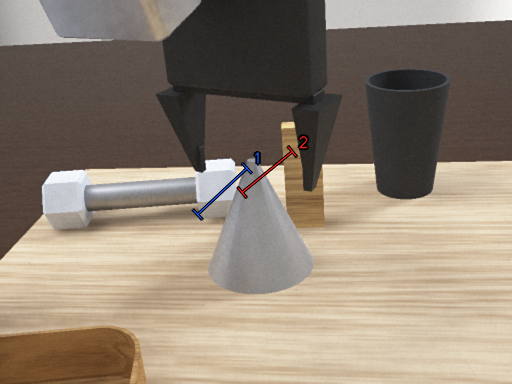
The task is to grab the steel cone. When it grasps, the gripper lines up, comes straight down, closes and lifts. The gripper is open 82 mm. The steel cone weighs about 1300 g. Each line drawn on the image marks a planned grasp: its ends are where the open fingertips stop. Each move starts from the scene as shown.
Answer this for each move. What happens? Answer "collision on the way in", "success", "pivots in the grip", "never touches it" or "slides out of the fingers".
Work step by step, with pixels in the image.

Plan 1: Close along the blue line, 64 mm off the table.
Open fingertips: (197, 214) and (247, 168)
Way in: clear.
Between the pads: nothing. They close 5 mm to the side of it.
Answer: never touches it

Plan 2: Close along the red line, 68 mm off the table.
Open fingertips: (242, 192) and (292, 151)
Way in: a finger hits the tall block at (289, 125).
Answer: collision on the way in
